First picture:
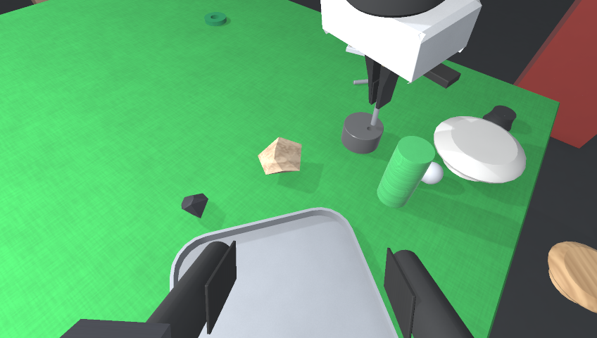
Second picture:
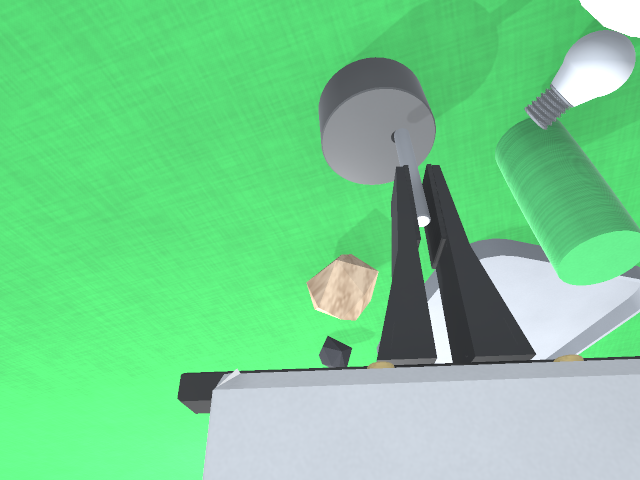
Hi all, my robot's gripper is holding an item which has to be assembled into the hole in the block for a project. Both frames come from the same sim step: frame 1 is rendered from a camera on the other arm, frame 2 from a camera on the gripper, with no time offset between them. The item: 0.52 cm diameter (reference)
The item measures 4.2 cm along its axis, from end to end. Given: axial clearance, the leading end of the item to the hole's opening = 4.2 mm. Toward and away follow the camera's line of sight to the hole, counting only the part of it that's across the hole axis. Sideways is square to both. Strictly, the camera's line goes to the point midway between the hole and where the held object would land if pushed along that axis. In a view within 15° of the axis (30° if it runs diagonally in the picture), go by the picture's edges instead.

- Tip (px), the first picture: (373, 124)
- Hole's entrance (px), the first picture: (369, 128)
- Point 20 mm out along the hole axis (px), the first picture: (374, 113)
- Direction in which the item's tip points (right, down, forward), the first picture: [0.00, 0.63, 0.78]
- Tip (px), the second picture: (401, 134)
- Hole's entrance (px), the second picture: (398, 136)
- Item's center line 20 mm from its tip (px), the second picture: (410, 171)
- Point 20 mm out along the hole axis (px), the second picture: (409, 172)
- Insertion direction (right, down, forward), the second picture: [-0.06, -0.73, 0.68]
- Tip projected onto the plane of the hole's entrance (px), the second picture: (399, 127)
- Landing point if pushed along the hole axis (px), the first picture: (372, 127)
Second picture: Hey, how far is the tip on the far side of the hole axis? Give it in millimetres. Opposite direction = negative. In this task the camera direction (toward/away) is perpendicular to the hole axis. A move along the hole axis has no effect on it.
-3.7
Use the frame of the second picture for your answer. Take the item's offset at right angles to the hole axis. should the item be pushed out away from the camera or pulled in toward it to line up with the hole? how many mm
pushed out away from the camera, 3.7 mm
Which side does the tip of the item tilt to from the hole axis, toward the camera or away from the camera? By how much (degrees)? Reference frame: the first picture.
0°
